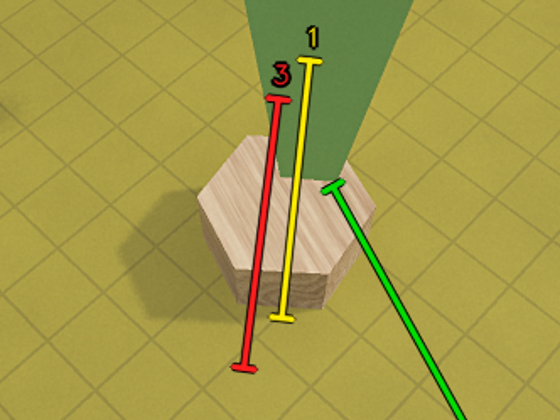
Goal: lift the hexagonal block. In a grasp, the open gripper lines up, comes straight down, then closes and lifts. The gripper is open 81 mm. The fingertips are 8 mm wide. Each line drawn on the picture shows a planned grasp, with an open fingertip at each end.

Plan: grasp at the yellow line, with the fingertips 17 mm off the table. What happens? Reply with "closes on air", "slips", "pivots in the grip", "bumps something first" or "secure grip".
secure grip
